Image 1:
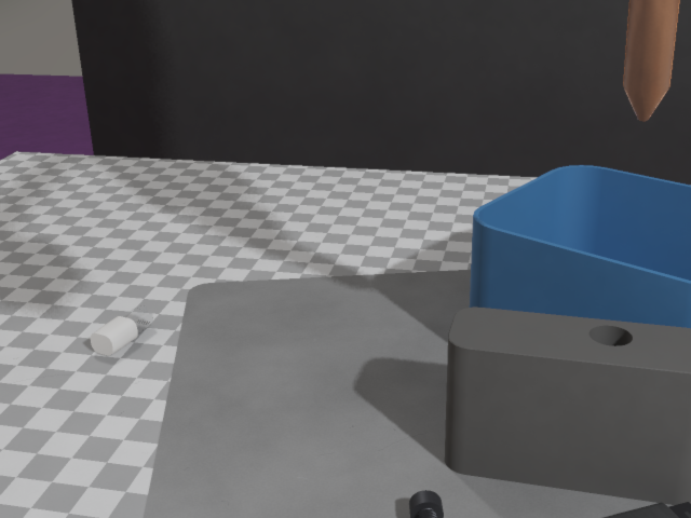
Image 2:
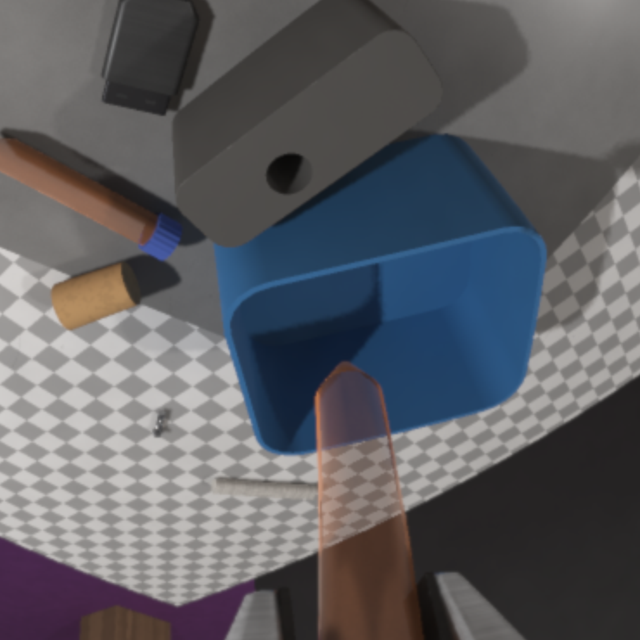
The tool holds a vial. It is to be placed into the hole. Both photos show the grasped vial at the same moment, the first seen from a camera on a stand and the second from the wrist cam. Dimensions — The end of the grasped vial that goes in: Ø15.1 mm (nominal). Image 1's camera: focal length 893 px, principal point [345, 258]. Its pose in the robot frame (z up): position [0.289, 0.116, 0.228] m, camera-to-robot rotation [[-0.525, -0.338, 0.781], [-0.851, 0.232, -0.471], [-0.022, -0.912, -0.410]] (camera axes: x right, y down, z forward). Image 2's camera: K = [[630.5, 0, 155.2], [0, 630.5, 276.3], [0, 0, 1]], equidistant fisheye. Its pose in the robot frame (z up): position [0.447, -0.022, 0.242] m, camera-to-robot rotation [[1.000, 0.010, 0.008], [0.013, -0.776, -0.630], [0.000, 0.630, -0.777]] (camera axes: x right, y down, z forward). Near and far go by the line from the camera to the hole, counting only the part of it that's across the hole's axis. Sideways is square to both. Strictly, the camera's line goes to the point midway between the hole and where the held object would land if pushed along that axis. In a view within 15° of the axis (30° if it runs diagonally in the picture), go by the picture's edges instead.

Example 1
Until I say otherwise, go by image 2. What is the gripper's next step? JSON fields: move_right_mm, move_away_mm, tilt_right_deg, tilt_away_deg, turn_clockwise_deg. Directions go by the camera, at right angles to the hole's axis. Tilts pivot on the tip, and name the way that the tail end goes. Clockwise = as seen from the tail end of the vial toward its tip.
{"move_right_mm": 1.6, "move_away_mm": -3.5, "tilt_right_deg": 4, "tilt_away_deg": 19, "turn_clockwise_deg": 0}
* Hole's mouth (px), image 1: [610, 335]
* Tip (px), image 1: [643, 118]
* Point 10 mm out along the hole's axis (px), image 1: [613, 312]
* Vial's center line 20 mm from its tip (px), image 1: [647, 67]
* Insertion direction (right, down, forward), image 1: [0.02, 0.91, 0.41]
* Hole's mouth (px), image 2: [289, 174]
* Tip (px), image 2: [345, 368]
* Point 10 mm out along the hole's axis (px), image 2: [294, 189]
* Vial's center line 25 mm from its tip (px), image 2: [352, 430]
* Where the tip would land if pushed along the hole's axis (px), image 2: [287, 183]
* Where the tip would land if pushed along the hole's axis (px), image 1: [617, 332]
